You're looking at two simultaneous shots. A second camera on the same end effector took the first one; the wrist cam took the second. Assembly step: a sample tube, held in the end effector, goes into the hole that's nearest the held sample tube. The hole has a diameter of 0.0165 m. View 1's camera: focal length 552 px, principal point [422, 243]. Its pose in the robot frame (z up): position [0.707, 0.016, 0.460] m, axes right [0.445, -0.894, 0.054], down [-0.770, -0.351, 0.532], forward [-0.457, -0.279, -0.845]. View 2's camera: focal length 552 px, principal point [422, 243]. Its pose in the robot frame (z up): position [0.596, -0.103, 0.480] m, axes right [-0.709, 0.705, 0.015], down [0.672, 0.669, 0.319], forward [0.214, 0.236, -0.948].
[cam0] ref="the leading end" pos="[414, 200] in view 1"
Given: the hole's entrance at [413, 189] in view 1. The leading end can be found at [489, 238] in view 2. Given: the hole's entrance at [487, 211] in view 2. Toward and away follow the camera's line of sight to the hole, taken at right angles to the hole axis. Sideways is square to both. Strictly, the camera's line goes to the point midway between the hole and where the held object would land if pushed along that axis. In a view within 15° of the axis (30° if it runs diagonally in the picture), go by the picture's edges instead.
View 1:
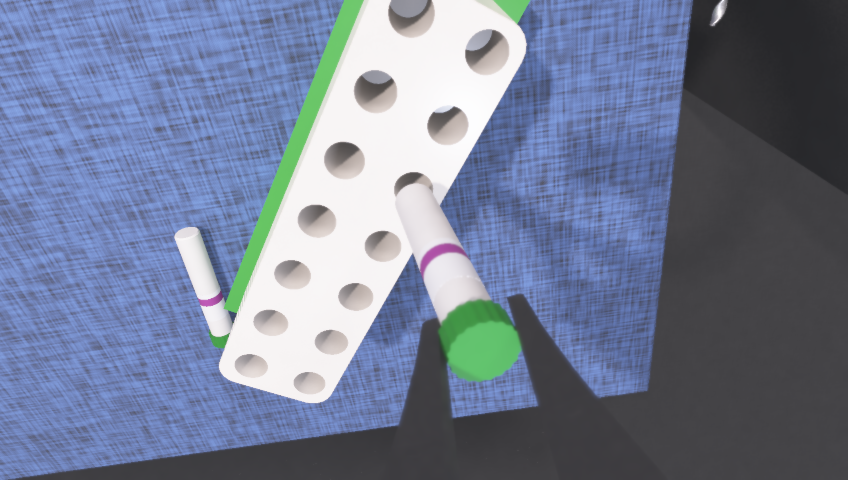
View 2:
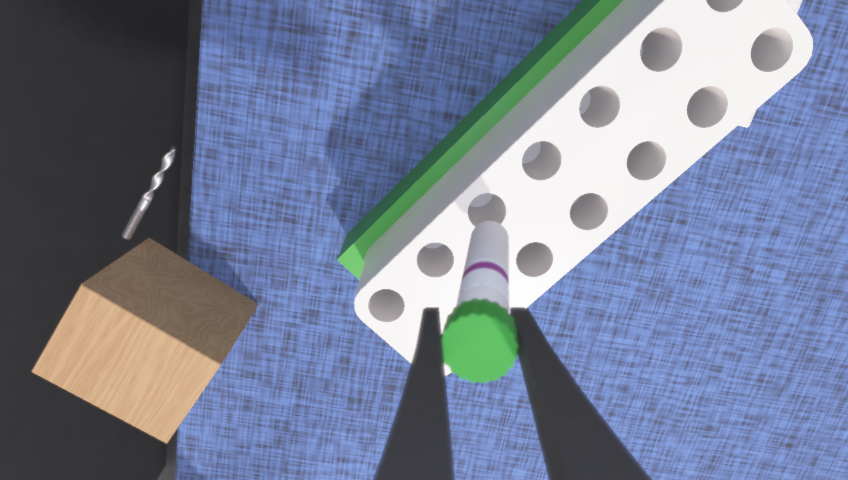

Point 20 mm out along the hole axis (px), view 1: [415, 213]
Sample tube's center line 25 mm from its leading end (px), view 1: [428, 231]
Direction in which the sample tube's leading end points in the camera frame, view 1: [-0.21, -0.48, 0.85]
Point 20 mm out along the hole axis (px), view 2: [493, 225]
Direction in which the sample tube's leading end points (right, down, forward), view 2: [0.15, -0.31, 0.94]
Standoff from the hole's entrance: 20.2 mm
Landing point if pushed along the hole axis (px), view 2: [483, 224]
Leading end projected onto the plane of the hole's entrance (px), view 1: [412, 177]

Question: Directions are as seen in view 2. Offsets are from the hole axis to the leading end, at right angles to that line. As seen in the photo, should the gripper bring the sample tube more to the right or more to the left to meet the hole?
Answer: It should bring it more to the right.

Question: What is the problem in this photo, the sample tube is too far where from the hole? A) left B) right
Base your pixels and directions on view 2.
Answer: A

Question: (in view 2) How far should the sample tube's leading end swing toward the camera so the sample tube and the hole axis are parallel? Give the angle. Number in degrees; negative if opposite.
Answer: +4

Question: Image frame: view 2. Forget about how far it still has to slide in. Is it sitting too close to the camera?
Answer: No

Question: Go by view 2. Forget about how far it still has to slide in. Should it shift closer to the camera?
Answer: Yes
